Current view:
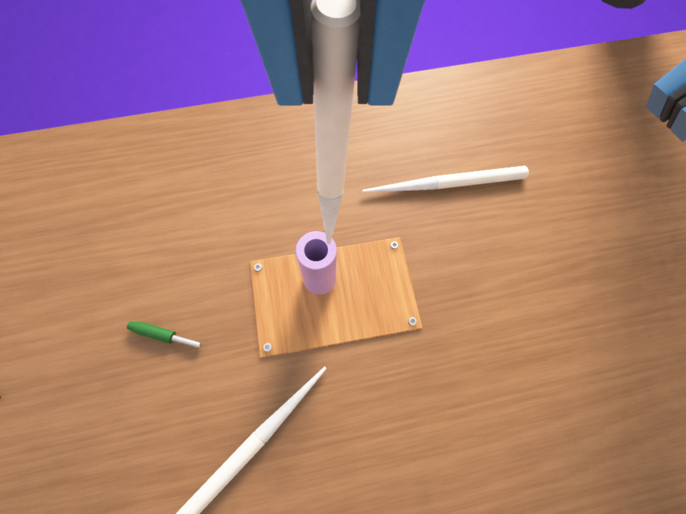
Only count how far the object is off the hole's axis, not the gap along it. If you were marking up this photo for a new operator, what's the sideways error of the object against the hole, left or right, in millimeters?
Right, 6.4 mm

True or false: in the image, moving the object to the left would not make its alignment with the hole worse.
True

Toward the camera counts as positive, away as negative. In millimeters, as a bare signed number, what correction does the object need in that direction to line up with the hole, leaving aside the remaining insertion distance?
-4.1

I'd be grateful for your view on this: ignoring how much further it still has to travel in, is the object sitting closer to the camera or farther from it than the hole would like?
closer

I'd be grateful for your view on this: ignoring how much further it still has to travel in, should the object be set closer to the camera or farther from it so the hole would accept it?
farther
